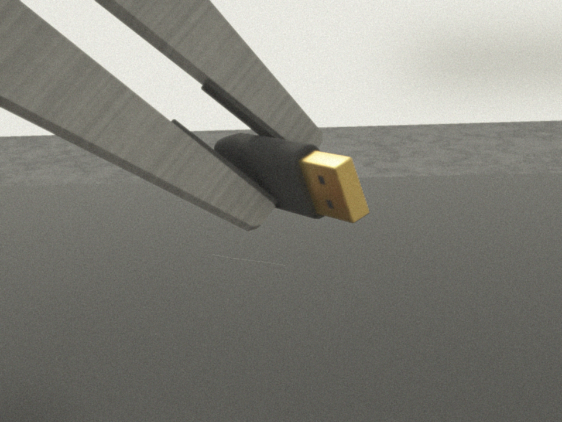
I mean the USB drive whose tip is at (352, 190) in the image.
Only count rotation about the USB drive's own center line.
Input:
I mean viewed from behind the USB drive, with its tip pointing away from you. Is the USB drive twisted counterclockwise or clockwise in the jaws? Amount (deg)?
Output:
Counterclockwise, 19°
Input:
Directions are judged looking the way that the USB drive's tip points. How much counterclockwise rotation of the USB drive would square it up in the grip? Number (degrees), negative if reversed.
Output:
-19
